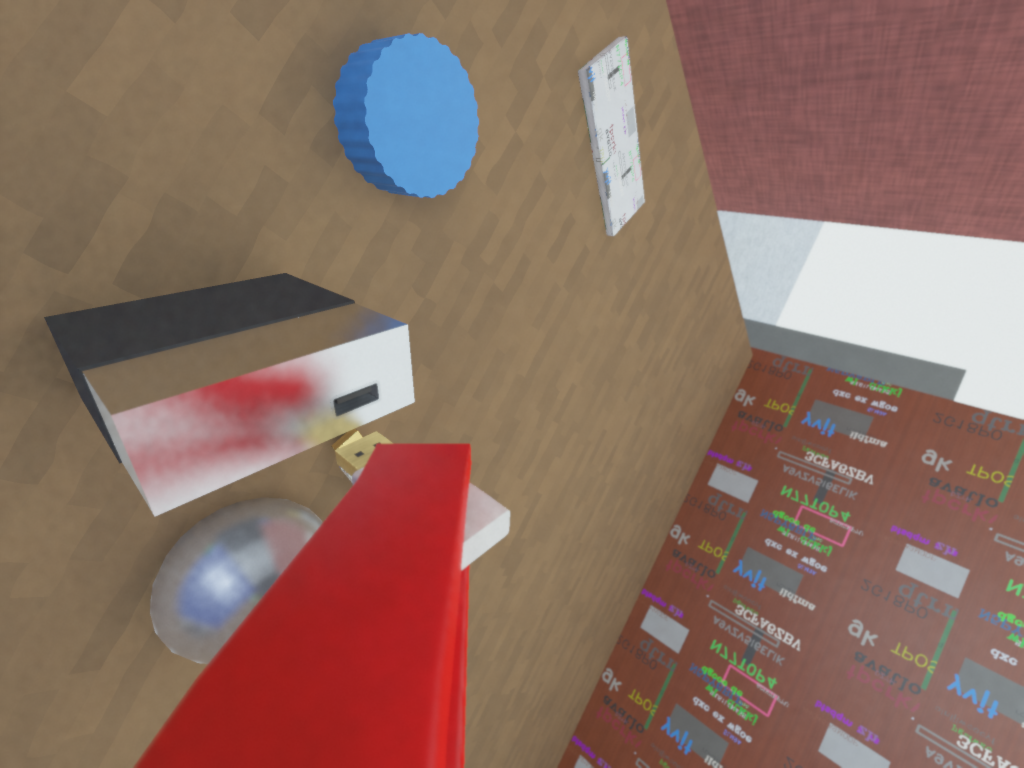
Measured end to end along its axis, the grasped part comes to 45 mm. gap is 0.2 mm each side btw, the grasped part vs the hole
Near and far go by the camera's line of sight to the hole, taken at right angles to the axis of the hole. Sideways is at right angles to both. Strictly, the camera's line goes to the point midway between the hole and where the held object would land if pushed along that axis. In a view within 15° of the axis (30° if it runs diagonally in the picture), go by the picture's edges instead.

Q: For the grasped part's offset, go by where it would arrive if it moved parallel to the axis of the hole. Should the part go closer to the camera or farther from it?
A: Closer
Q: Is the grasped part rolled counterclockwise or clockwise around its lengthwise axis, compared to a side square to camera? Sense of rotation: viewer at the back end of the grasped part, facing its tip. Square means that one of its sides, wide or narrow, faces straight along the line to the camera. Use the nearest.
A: Clockwise
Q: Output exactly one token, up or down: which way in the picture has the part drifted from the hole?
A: down
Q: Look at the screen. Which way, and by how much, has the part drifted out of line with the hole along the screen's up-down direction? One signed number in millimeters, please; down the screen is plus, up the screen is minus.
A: +9.7 mm
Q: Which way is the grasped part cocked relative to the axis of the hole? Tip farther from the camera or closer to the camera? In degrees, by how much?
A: Closer, 1 degree
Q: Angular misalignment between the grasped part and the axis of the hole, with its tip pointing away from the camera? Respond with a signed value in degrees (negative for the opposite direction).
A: -1
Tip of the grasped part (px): (357, 447)
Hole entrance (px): (357, 399)
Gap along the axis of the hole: 2.3 mm
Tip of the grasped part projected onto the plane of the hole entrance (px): (352, 443)
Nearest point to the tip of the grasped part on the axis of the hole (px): (362, 402)
